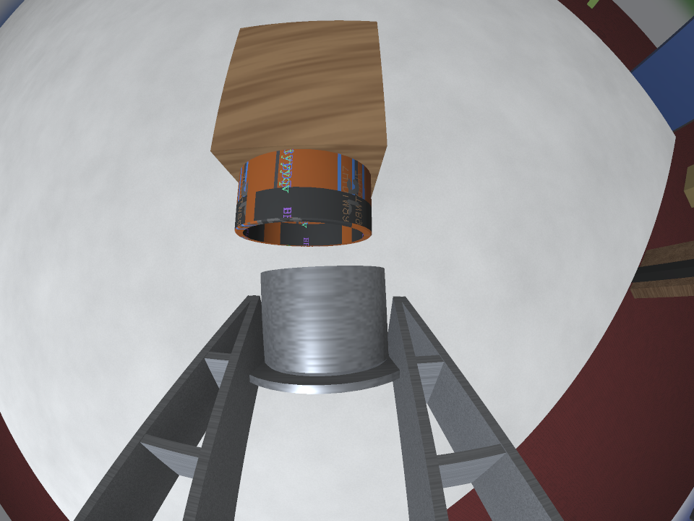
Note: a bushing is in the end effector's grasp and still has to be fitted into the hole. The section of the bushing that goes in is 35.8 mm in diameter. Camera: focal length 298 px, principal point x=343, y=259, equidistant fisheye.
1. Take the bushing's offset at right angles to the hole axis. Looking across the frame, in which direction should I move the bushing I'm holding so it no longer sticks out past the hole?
To the left.
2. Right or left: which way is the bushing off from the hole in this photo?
It's off to the right.
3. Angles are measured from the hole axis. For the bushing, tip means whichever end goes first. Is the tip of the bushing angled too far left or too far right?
Too far left
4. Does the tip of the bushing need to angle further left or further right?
Further right
